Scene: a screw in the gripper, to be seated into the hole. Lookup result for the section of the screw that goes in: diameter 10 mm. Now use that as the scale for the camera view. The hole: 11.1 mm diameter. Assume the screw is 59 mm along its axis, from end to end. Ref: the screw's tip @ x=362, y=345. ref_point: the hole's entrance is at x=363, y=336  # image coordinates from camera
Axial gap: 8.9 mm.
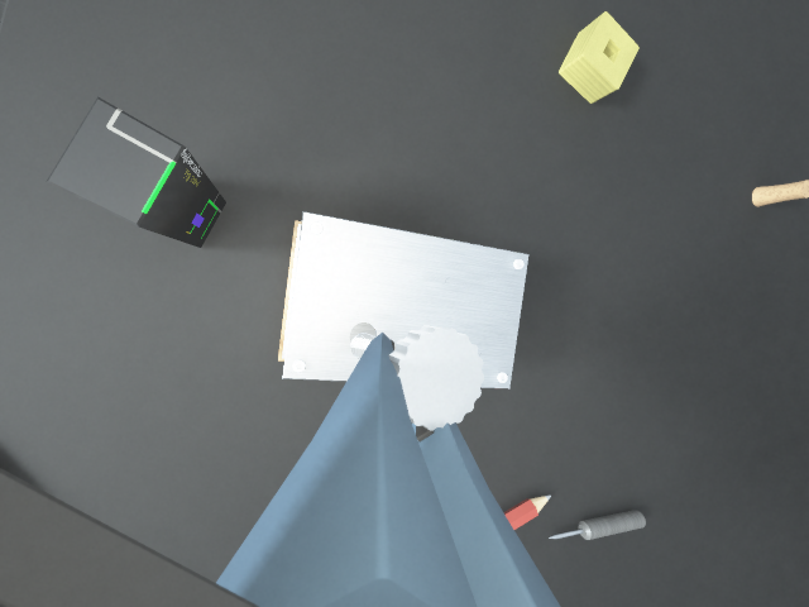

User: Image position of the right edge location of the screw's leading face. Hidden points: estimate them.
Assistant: x=374, y=344
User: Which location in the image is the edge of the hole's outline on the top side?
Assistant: x=363, y=322
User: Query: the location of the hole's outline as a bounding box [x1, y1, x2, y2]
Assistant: [349, 322, 376, 349]
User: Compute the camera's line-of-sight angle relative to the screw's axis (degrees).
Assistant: 20
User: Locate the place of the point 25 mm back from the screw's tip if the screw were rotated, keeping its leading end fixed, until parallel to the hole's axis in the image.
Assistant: x=379, y=360
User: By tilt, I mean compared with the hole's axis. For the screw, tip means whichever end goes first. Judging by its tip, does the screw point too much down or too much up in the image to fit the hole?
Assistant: down
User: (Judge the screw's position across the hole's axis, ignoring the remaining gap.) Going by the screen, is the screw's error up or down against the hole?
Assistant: The error is down on the screen.
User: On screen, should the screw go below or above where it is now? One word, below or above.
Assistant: above
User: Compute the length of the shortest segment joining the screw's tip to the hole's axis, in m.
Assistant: 0.0031
